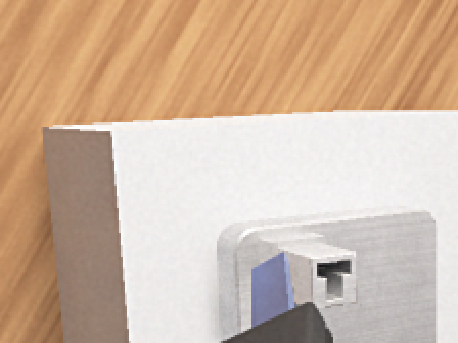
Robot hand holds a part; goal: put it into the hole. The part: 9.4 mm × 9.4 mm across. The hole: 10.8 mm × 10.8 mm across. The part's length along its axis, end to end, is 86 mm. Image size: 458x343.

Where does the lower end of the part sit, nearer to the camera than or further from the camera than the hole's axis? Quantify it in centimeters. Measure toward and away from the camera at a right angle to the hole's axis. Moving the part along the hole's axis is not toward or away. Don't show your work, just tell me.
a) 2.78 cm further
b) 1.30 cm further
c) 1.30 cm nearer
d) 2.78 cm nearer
d
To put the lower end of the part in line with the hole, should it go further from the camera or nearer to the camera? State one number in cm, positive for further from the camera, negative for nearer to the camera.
2.78
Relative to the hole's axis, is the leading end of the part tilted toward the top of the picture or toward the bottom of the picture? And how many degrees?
Up, 21 deg
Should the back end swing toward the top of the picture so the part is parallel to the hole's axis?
Yes
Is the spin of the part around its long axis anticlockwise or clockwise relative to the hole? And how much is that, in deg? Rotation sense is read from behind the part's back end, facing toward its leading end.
Anticlockwise, 31 deg
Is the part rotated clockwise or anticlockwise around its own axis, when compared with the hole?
Anticlockwise
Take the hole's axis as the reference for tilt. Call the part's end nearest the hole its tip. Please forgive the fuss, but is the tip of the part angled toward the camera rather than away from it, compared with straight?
No
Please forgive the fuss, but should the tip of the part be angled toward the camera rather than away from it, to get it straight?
Yes
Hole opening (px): [334, 281]
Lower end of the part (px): [277, 275]
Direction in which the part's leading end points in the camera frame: [-0.04, -0.43, 0.90]
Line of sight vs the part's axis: 23 deg
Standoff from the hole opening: 1.86 cm
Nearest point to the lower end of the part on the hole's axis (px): [369, 292]
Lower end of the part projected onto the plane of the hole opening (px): [246, 264]
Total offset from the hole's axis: 2.80 cm
